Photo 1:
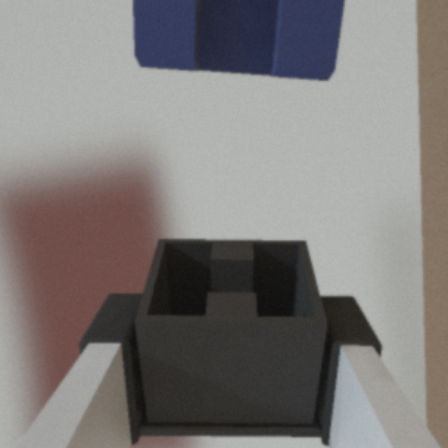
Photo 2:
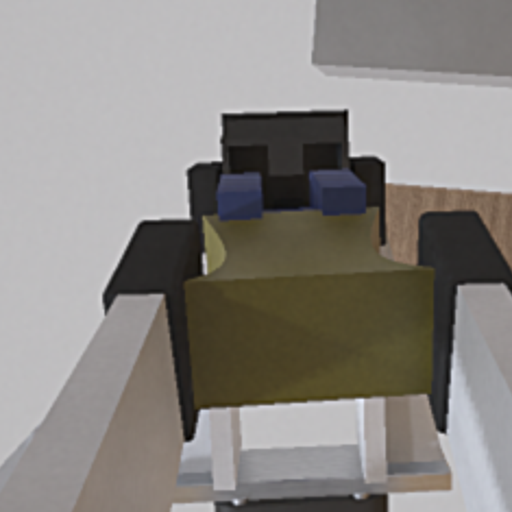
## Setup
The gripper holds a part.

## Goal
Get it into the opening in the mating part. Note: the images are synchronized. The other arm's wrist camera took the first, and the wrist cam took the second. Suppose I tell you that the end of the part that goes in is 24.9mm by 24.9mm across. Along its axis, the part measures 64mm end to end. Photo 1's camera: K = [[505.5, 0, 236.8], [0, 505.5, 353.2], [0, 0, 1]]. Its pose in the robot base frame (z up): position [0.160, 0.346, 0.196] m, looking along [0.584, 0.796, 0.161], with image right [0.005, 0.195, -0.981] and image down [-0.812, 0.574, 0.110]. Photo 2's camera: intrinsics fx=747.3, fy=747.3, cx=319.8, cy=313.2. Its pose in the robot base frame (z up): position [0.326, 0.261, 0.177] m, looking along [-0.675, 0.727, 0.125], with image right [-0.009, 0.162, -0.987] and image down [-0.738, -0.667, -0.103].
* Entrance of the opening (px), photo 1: (232,275)
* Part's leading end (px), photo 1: (234,73)
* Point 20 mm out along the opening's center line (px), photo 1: (233,161)
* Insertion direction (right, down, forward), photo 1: [-0.01, 0.79, 0.61]
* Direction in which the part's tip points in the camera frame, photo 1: [-0.06, 0.87, 0.50]
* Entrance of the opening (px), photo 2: (287,199)
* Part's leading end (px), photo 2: (288,233)
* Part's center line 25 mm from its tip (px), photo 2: (295,262)
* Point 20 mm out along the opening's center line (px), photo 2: (287,226)
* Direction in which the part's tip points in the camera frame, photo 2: [-0.09, -0.31, 0.95]
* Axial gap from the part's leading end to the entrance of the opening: 32 mm
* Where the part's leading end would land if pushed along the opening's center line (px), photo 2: (287,189)
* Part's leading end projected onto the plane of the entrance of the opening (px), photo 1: (232,268)
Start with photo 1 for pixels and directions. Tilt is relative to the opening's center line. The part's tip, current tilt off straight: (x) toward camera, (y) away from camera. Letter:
x
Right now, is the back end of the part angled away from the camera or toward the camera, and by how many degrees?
Away from the camera, 8 degrees
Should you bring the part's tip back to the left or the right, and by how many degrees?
The right, 3°
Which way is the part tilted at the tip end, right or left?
Left
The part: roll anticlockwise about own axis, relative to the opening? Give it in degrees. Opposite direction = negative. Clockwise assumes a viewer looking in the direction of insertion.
0
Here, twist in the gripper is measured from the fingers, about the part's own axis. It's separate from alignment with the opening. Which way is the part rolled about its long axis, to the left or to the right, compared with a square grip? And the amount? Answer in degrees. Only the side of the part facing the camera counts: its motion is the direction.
0 degrees
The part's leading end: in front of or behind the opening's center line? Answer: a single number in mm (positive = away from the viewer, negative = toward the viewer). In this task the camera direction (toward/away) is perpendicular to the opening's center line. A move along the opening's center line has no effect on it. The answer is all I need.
3
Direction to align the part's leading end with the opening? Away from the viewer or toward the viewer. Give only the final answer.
Toward
